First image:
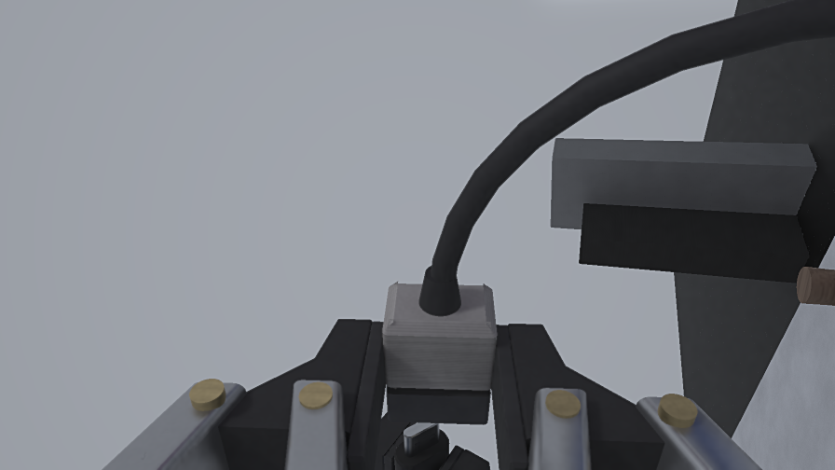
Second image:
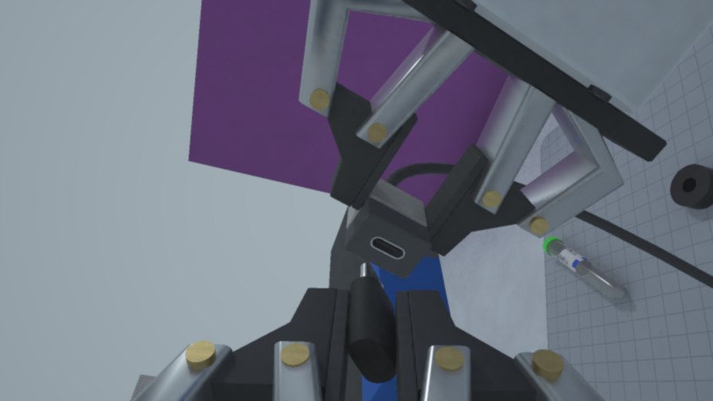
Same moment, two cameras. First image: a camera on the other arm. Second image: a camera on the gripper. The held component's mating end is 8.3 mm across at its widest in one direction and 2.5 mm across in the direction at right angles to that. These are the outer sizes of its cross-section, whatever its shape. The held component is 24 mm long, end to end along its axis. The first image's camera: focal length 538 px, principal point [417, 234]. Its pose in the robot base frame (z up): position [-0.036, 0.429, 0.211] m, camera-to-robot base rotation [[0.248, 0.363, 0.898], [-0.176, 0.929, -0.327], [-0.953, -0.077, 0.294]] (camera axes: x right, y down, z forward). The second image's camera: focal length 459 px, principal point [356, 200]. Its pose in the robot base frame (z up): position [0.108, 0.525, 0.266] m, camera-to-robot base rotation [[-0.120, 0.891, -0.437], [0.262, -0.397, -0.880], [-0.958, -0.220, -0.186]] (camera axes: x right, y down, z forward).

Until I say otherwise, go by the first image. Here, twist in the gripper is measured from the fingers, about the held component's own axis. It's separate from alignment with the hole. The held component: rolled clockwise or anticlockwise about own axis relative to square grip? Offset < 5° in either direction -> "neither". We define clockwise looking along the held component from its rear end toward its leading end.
anticlockwise
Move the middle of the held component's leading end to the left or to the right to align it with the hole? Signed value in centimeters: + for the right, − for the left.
0.33
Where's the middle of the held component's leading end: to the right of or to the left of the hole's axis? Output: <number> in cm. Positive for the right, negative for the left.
-0.33
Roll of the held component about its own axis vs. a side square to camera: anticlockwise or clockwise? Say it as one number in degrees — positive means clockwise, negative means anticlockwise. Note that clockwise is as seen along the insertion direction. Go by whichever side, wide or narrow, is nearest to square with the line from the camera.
30
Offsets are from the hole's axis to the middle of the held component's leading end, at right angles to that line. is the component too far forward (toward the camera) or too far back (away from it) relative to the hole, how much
too far back, 1.9 mm
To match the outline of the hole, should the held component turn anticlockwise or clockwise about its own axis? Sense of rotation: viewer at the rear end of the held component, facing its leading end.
anticlockwise
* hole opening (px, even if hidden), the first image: [438, 396]
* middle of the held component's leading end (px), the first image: [421, 425]
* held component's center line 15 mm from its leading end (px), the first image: [422, 467]
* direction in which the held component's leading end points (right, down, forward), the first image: [-0.02, -0.82, -0.57]
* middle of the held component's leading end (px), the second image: [372, 276]
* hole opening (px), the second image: [387, 248]
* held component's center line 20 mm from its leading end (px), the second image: [372, 343]
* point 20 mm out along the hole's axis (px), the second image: [390, 302]
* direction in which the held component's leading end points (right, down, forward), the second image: [0.03, -0.48, 0.88]
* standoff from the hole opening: 1.16 cm
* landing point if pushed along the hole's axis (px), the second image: [372, 247]
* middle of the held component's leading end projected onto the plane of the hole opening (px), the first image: [421, 388]
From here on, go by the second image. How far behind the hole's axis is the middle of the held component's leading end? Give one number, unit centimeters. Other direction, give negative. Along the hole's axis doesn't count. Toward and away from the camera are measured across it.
-0.02
